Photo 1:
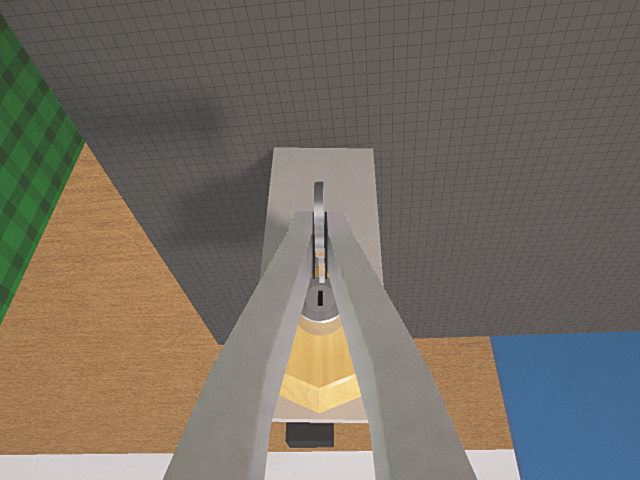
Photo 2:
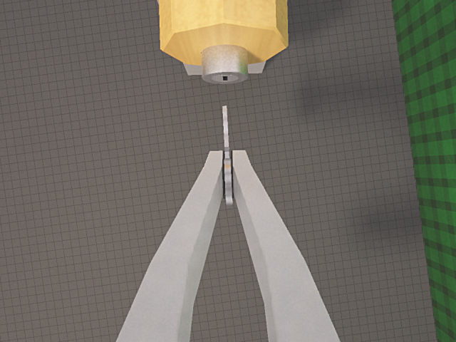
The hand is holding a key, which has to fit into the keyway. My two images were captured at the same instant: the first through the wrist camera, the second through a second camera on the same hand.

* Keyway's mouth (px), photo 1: (320,298)
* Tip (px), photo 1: (322,280)
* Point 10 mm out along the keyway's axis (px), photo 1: (320,286)
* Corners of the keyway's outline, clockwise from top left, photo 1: (317,290), (323,290), (323,306), (317,305)
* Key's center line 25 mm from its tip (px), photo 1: (320,245)
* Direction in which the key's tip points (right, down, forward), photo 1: [0.03, 0.62, 0.78]
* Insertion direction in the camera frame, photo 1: [0.00, 0.60, 0.80]
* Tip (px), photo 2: (224,106)
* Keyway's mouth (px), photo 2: (225,78)
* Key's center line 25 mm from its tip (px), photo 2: (227,153)
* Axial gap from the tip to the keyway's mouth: 14.8 mm
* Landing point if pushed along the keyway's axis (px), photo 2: (223,78)
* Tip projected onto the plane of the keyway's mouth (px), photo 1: (322,298)
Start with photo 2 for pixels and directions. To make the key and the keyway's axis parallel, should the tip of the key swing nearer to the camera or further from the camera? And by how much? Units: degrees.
1° further
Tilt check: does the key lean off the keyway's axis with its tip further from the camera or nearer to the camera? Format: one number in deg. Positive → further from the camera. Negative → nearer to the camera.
-1
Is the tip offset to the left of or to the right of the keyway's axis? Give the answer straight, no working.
Left
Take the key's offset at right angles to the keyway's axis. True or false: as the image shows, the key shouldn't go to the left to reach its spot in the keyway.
True
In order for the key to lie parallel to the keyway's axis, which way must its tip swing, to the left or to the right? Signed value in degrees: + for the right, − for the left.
1
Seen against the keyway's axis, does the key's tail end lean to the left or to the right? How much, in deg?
1° right
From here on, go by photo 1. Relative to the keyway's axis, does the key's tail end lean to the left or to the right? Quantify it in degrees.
1° left
